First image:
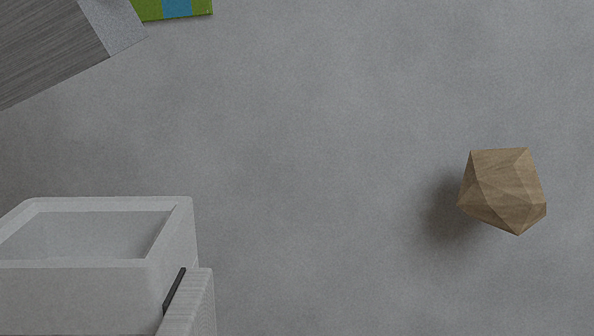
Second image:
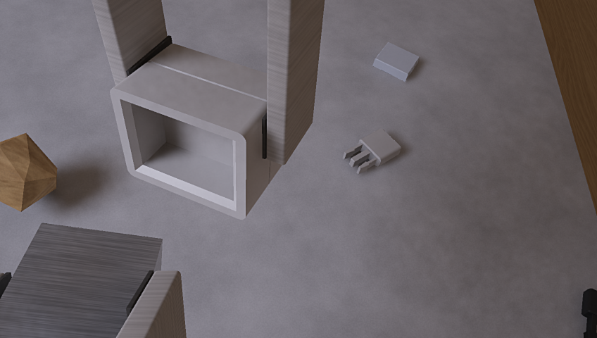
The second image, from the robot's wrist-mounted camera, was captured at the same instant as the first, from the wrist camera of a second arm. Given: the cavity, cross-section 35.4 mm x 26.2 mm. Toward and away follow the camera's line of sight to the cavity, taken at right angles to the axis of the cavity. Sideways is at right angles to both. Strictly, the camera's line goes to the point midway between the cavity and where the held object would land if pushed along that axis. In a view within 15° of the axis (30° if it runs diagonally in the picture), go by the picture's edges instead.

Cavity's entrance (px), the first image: [82, 226]
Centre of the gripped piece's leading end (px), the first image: [78, 72]
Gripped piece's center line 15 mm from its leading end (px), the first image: [39, 11]
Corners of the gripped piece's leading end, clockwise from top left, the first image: [0, 112], [53, 84], [149, 36], [110, 57]
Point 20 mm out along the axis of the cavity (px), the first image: [68, 147]
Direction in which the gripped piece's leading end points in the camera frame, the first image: [0.42, 0.83, 0.37]
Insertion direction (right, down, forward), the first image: [0.01, 0.94, 0.34]
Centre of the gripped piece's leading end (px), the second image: [105, 256]
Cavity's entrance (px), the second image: [180, 157]
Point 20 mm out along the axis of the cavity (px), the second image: [140, 199]
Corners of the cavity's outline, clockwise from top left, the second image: [126, 106], [229, 144], [230, 205], [139, 168]
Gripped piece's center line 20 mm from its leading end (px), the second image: [80, 320]
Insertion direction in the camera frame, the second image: [0.40, -0.61, 0.68]
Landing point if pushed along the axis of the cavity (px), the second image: [179, 175]
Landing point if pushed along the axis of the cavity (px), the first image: [102, 211]
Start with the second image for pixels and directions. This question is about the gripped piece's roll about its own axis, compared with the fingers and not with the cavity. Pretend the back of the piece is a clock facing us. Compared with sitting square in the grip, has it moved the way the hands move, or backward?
It has moved the way the hands move, 13°.
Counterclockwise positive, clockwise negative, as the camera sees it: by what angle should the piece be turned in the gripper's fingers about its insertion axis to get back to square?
13°
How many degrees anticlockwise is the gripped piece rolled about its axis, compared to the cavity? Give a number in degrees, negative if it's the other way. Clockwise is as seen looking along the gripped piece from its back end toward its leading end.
-7
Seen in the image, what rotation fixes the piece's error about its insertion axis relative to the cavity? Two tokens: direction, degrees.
anticlockwise 7
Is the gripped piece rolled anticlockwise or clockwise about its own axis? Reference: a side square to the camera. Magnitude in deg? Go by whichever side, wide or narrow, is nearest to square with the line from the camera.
Anticlockwise, 15°
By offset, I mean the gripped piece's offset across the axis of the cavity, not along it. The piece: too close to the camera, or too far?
Too far
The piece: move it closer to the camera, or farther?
Closer
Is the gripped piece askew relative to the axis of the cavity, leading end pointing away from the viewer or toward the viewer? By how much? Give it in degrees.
Away, 17°
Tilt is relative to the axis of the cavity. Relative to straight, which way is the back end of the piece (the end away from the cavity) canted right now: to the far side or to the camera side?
Camera side
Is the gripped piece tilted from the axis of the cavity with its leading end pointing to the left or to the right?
Left
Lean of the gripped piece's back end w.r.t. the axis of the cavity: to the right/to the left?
Right
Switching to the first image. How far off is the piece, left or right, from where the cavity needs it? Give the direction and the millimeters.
5 mm right
